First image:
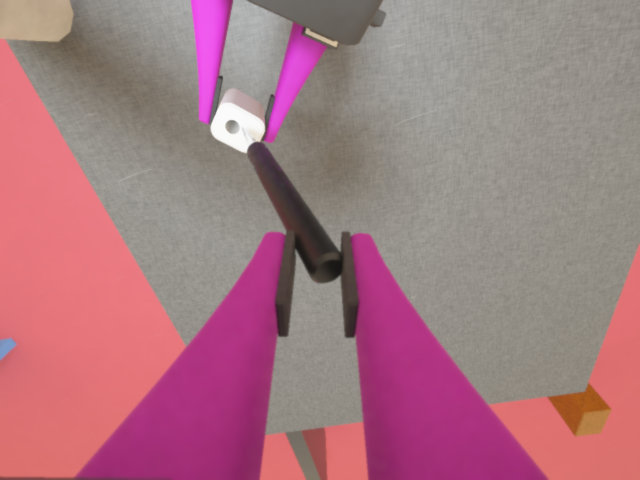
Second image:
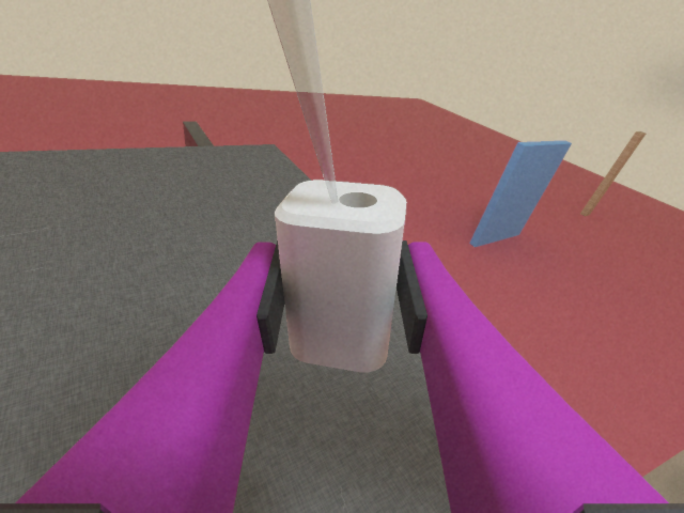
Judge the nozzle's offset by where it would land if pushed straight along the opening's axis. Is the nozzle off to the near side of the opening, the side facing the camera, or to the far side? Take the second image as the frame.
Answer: near

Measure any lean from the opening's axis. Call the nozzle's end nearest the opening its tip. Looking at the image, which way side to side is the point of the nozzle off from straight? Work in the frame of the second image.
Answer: Right

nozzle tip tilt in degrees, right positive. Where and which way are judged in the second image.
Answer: 11

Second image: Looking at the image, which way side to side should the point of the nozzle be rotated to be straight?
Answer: Left

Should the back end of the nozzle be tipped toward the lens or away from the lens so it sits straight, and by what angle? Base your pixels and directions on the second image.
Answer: Away from the lens, 4°

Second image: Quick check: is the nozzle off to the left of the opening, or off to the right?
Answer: It's off to the left.

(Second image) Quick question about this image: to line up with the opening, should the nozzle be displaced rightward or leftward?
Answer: It should be displaced rightward.
